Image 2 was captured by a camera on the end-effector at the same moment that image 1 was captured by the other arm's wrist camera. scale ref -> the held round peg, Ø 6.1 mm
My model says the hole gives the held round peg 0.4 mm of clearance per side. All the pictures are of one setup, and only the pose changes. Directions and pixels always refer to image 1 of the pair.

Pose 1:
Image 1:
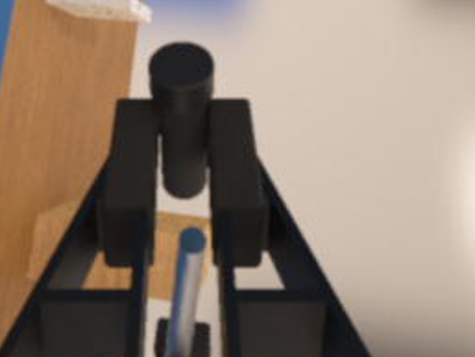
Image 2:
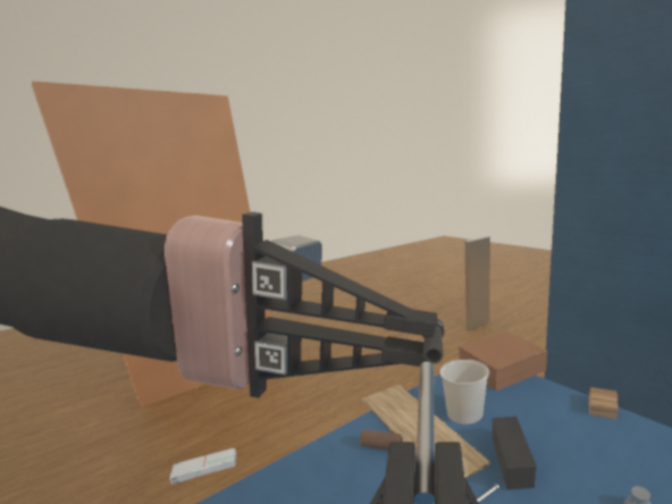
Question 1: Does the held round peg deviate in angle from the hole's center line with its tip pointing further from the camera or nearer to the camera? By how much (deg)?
0 deg
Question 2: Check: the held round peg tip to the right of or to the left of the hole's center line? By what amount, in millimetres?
Right, 1.5 mm
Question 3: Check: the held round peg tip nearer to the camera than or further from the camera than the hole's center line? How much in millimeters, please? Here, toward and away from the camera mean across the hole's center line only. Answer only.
Nearer, 3.4 mm
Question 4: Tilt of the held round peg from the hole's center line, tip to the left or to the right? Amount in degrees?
Right, 5 deg
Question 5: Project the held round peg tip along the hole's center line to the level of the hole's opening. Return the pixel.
(191, 195)

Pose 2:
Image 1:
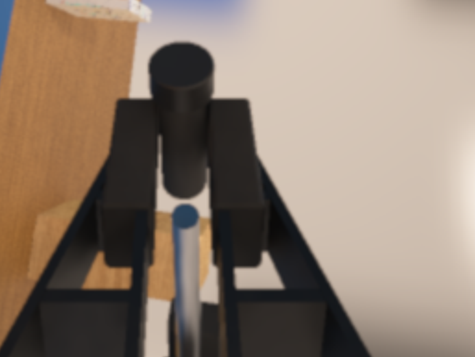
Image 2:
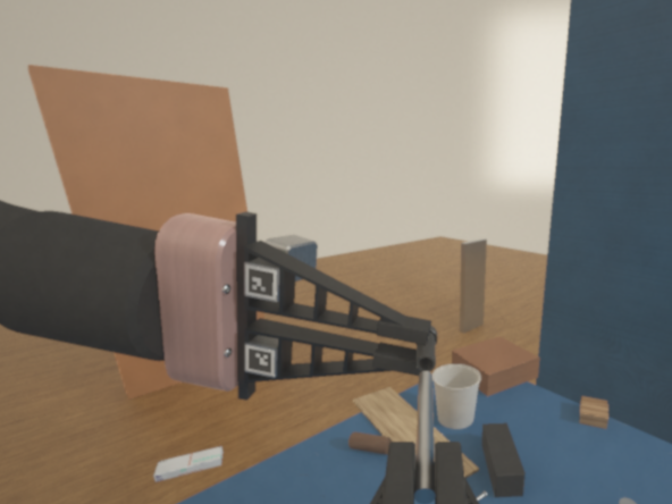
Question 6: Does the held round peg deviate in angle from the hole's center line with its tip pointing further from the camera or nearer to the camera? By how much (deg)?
0 deg
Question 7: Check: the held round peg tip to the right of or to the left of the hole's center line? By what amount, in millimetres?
0.0 mm
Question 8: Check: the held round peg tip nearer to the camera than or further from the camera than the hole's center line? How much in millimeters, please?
Nearer, 0.1 mm
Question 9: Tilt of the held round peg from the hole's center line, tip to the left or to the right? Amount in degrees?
0 deg
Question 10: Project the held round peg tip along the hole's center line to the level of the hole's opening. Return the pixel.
(184, 180)

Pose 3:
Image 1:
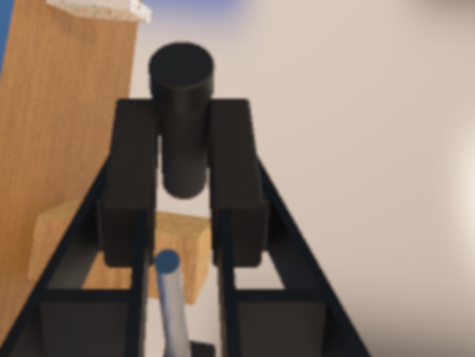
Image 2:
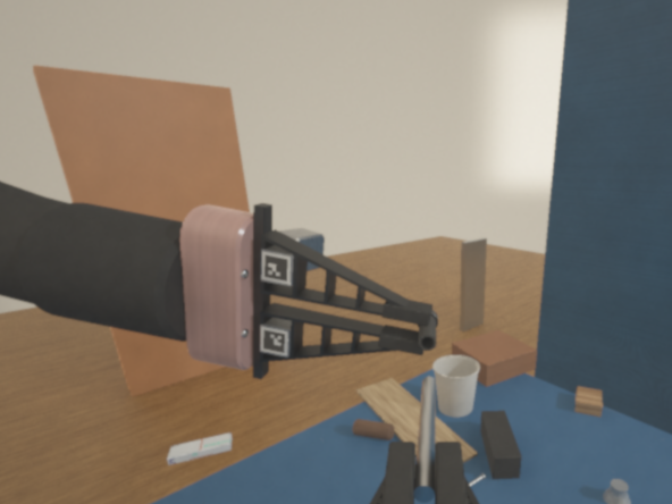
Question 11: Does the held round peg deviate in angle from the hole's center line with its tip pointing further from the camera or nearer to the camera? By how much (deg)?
Further, 2 deg
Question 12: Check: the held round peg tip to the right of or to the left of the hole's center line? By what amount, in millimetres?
Left, 4.4 mm
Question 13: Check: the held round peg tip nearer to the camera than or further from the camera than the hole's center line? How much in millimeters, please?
Further, 1.7 mm
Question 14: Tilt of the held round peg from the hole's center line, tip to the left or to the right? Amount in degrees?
Left, 3 deg
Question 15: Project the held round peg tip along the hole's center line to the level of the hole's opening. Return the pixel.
(162, 174)

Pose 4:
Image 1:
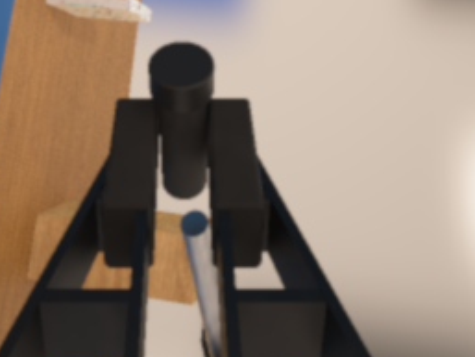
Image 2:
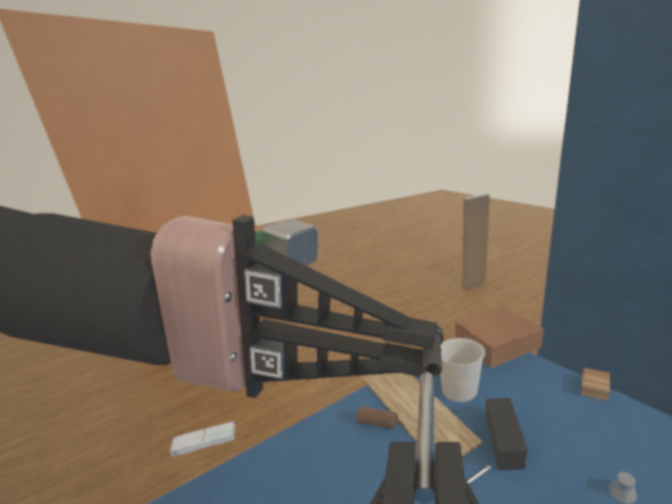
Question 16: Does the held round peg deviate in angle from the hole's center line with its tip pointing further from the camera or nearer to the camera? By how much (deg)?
Further, 2 deg
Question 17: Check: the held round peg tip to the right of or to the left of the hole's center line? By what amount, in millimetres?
Right, 1.9 mm
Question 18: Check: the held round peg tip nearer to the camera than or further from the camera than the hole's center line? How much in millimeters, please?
Nearer, 2.9 mm
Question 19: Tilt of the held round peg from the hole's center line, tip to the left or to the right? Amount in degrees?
Left, 8 deg
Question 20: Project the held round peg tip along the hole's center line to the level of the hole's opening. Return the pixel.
(193, 193)

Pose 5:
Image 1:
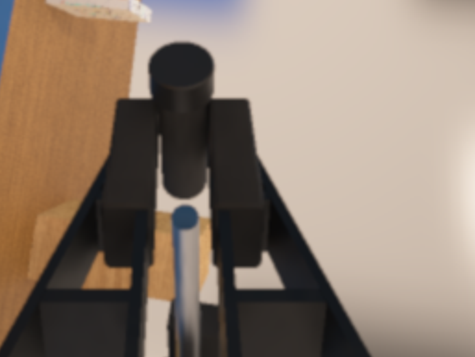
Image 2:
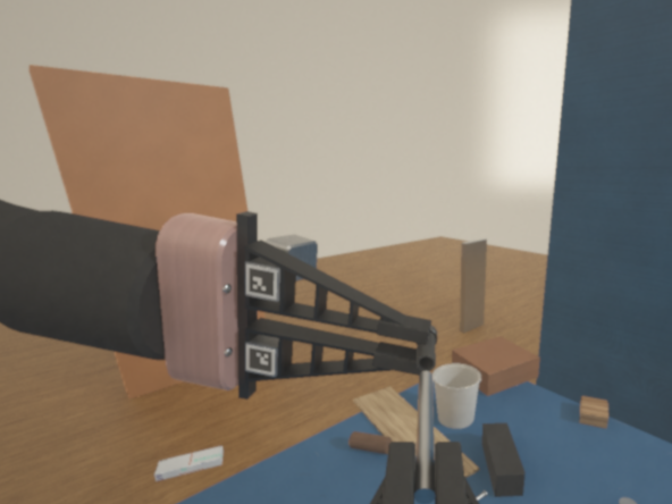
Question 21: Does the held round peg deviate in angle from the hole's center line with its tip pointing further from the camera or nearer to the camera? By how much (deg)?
0 deg
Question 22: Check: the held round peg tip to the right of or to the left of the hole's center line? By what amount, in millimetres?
0.0 mm
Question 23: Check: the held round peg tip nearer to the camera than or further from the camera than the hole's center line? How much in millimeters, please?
0.0 mm
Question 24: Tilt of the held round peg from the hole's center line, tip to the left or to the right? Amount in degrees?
0 deg
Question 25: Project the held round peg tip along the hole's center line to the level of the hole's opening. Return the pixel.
(184, 180)
